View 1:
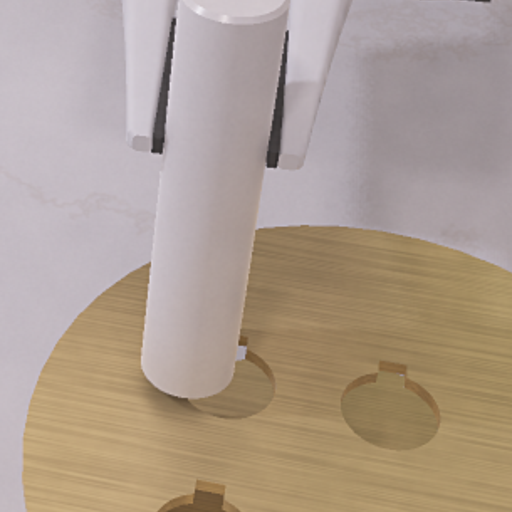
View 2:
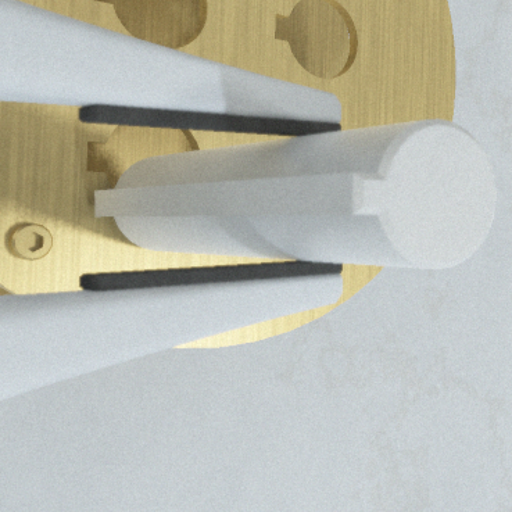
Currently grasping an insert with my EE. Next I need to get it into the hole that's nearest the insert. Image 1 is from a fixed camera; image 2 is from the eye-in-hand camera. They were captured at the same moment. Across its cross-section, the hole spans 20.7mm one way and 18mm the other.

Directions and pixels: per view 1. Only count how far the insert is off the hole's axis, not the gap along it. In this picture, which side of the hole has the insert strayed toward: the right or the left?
It has strayed toward the left.
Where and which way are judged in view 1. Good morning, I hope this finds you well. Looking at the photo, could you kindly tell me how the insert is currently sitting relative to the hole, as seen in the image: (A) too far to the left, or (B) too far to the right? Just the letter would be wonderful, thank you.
A
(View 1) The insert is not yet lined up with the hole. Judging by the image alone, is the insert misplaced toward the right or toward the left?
Toward the left
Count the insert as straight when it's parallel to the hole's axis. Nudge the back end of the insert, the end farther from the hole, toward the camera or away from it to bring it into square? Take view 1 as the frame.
Toward the camera
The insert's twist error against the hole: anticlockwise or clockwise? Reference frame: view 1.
The twist error is anticlockwise.
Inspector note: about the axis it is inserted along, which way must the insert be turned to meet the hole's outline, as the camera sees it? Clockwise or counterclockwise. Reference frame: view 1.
clockwise
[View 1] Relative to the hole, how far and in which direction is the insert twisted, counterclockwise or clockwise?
It's twisted 2.6° counterclockwise.
